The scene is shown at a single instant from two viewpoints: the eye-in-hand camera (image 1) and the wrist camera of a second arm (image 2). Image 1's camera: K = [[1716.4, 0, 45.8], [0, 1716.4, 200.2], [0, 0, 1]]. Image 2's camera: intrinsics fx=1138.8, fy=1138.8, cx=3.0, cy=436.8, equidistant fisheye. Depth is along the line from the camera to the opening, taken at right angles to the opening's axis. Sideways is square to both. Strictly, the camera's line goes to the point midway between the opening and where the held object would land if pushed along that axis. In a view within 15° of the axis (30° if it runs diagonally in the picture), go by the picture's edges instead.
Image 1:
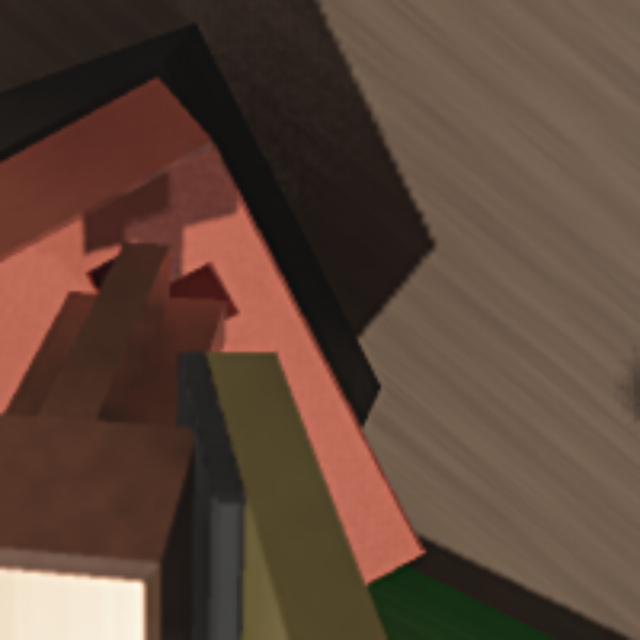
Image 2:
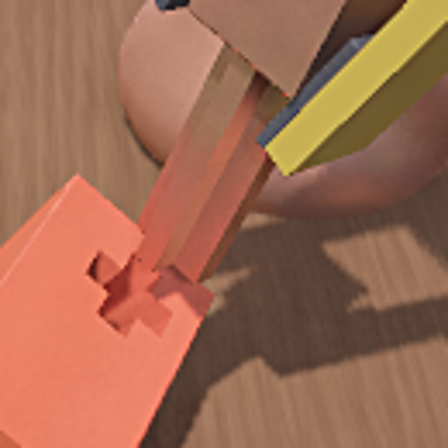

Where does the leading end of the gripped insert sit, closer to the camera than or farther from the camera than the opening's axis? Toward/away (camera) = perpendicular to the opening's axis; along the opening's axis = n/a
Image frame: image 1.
closer
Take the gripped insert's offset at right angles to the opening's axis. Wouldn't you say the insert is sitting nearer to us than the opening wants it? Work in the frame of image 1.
Yes
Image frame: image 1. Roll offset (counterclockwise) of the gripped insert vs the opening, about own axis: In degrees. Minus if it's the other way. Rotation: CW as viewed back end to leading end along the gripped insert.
-27.1
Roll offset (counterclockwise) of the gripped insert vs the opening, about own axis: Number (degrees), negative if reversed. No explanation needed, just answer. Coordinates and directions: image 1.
-27.1
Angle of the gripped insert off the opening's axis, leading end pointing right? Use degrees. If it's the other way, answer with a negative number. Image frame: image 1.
17.8
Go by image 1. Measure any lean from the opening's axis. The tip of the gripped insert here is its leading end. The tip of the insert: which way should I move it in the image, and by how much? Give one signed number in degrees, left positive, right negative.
17.8°
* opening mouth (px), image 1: [151, 327]
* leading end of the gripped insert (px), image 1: [148, 313]
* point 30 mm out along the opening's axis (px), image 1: [205, 434]
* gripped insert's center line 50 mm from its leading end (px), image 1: [49, 554]
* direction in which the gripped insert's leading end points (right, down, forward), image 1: [0.21, -0.31, 0.93]
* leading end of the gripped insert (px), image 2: [171, 254]
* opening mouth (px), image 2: [130, 293]
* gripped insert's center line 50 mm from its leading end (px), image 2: [285, 38]
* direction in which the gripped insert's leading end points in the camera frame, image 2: [-0.26, 0.58, 0.77]
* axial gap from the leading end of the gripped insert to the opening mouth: 9 mm
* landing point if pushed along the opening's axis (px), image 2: [142, 277]
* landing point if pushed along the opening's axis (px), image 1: [133, 285]
